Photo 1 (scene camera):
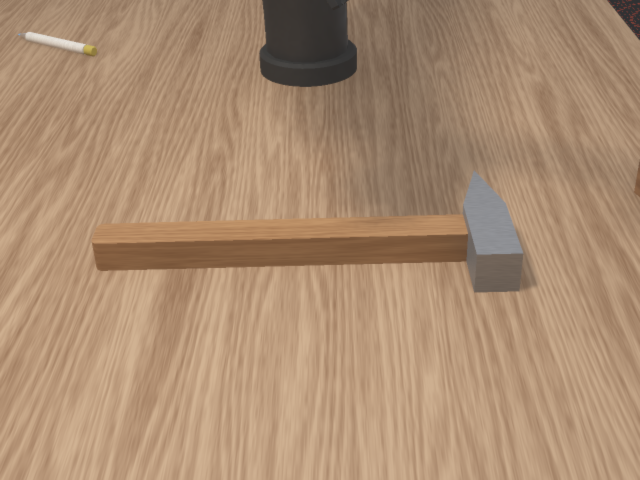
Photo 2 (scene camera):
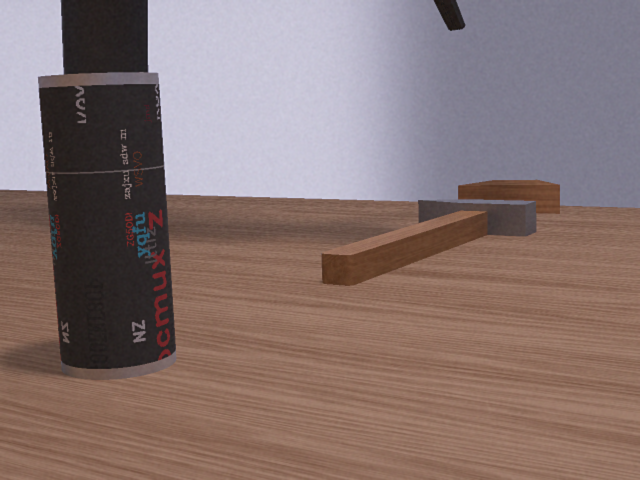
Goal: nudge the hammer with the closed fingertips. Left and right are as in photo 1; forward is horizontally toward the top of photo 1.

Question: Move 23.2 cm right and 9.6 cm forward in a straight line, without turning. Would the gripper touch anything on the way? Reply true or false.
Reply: false
